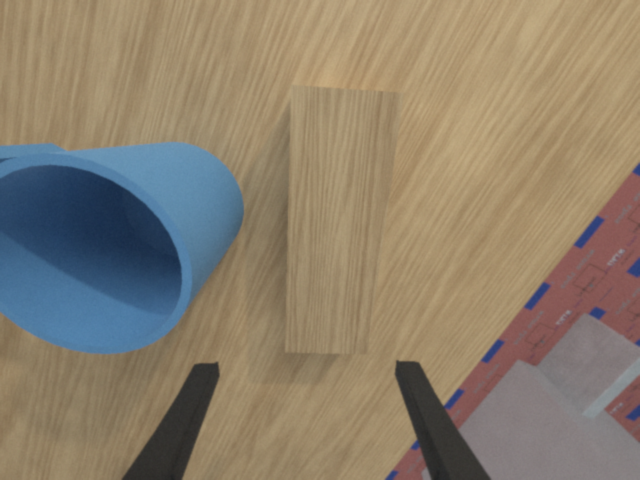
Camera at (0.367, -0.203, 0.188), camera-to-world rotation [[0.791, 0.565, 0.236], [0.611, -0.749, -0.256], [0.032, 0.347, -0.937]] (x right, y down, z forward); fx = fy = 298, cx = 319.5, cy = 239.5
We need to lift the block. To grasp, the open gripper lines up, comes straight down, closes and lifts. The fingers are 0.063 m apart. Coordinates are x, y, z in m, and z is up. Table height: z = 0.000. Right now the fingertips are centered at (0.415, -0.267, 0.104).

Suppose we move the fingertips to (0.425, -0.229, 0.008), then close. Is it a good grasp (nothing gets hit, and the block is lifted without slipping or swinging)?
No

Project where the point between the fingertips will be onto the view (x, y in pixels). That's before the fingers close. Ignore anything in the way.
(357, 223)

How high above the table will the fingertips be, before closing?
0.008 m
